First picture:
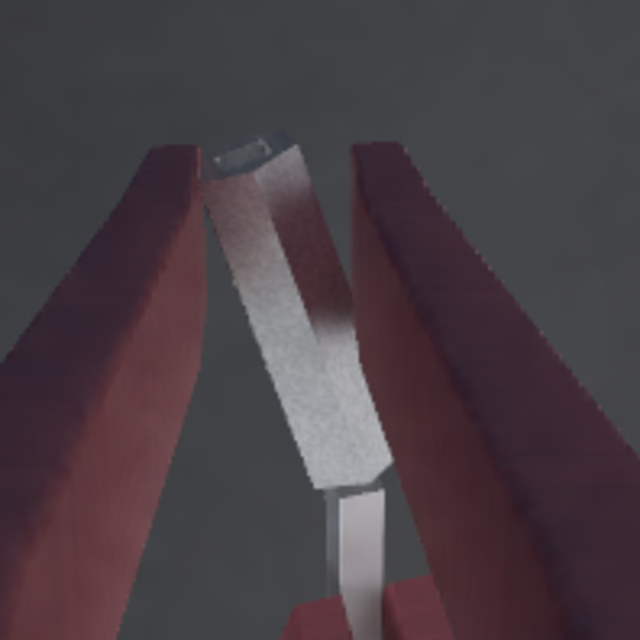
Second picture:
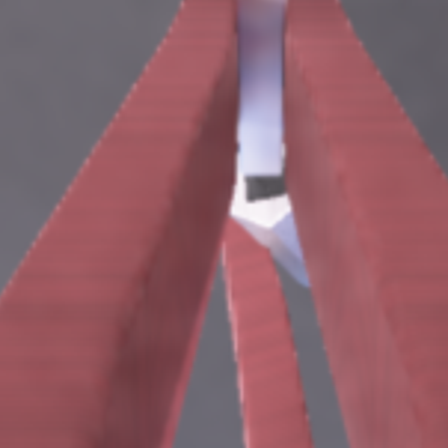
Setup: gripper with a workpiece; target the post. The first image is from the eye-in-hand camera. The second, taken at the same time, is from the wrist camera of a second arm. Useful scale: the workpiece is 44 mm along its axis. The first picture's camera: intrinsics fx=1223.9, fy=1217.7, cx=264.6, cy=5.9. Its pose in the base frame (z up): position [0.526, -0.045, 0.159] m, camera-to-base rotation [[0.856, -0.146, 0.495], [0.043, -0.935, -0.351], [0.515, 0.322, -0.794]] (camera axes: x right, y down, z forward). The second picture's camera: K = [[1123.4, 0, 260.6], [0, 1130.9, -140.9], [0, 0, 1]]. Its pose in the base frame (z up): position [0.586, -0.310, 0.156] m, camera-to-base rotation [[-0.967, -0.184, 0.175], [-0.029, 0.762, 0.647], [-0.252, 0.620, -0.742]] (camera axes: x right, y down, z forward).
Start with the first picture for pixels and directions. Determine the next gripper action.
Swing the workpiece's rear end 19° to the right, pivoting on its leading end. Roll it 4° anticlockwise, as seen from its rear end. Shift the workpiece 1.4 mm further from the camera. Then slide it straight on.
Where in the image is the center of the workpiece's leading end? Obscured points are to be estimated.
[354, 455]
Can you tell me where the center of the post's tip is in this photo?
[354, 479]
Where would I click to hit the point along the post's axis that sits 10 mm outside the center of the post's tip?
[355, 414]
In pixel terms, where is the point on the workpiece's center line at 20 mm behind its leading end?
[305, 323]
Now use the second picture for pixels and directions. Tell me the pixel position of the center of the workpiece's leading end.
[264, 178]
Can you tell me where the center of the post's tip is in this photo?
[261, 155]
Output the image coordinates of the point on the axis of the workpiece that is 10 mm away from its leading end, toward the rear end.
[281, 199]
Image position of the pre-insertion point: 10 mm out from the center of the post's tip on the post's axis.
[261, 186]
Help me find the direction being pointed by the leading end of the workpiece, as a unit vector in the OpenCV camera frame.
[-0.29, -0.55, -0.78]
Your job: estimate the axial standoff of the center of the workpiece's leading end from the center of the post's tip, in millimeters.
4.9
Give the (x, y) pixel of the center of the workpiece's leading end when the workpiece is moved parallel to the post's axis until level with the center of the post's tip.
[264, 163]
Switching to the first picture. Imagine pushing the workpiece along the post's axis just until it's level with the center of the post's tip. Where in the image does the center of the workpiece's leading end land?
[354, 486]
